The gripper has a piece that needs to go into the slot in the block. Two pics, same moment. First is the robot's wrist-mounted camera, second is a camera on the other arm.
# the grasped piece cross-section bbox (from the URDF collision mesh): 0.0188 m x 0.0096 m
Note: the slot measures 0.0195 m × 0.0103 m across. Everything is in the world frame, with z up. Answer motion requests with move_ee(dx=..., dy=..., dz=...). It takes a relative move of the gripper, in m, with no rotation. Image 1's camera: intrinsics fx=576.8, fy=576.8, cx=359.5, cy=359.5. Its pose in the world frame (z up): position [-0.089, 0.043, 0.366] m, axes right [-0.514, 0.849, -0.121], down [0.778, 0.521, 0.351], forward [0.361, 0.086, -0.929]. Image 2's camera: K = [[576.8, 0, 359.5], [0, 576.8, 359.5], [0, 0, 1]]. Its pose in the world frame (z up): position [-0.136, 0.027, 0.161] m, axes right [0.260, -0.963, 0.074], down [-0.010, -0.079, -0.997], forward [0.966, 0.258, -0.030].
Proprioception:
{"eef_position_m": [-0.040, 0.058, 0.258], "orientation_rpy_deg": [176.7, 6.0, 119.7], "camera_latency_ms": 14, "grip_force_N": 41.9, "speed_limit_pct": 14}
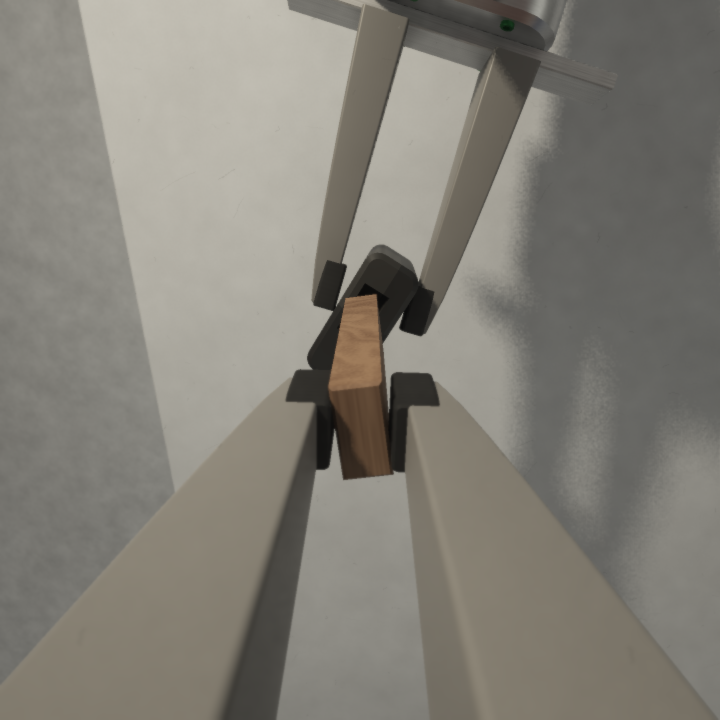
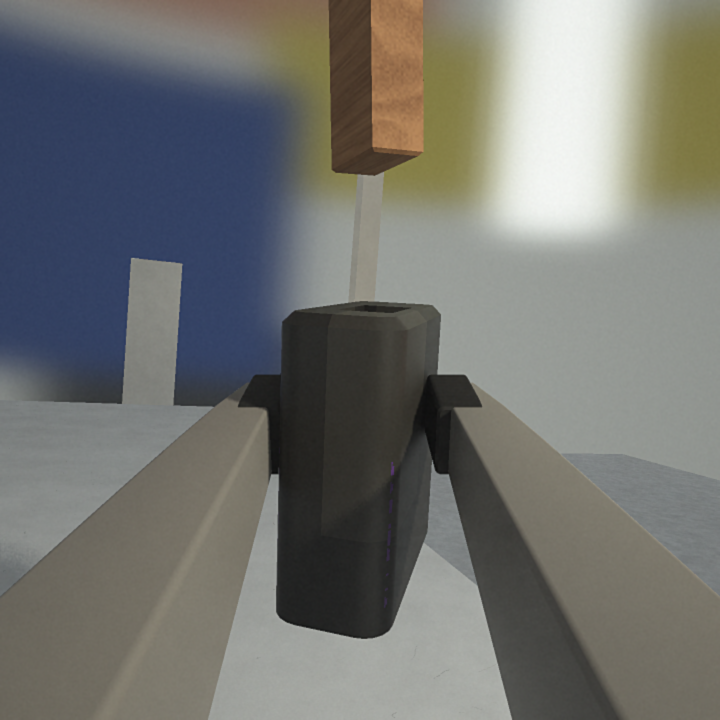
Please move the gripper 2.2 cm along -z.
move_ee(dx=0.000, dy=0.000, dz=-0.022)
